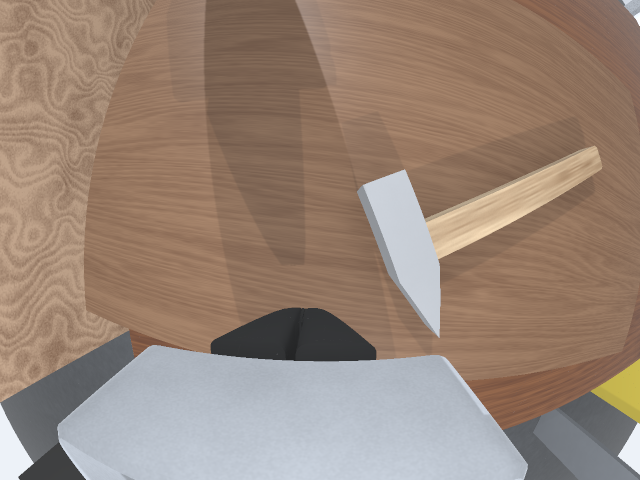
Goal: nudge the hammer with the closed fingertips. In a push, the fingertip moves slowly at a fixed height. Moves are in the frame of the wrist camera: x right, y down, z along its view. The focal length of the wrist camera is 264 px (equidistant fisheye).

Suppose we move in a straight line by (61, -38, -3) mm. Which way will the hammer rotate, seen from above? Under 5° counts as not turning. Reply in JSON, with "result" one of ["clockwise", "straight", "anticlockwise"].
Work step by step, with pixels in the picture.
The push goes from (304, 319) to (415, 250).
In the picture, it goes mostly right.
The center of mass is at (425, 236). Projected to the push's height, it's at (431, 236).
The push's line passes through the center of mass.
Pushing right, through the center of mass, slides it with almost no turn.
Answer: {"result": "straight"}

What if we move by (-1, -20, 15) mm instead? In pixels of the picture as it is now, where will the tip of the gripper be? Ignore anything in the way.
(303, 279)
